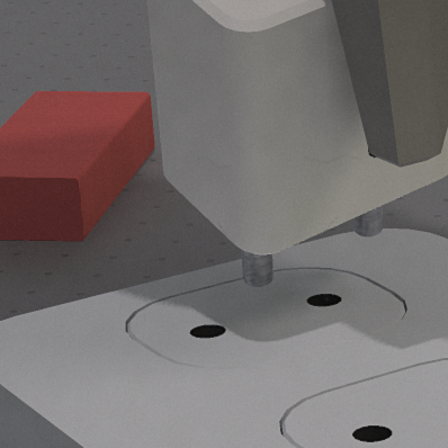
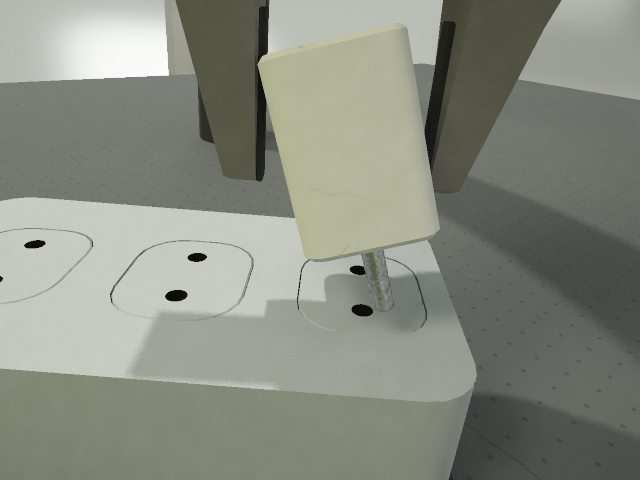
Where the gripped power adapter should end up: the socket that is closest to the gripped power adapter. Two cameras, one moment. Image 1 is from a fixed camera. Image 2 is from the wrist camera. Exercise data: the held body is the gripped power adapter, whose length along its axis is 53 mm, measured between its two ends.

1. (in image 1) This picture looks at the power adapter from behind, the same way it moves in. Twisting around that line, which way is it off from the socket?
Counterclockwise.

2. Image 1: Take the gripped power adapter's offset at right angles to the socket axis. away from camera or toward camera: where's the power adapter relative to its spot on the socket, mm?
away from camera, 7.7 mm

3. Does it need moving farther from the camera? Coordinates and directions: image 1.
No.

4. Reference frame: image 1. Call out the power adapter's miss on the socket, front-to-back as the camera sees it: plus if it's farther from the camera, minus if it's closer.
+7.7 mm

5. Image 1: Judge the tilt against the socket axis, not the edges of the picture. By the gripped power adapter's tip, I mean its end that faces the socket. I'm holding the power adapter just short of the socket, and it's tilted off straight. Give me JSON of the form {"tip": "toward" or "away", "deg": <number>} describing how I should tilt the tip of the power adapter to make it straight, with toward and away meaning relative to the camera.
{"tip": "toward", "deg": 19}

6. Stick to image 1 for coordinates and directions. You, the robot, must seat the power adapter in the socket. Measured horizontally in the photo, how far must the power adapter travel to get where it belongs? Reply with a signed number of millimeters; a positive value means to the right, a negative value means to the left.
-7.3 mm

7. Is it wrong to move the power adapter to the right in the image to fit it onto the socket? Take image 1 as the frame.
Yes

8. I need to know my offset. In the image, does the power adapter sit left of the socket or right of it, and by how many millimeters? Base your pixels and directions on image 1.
Right of it, 7.3 mm
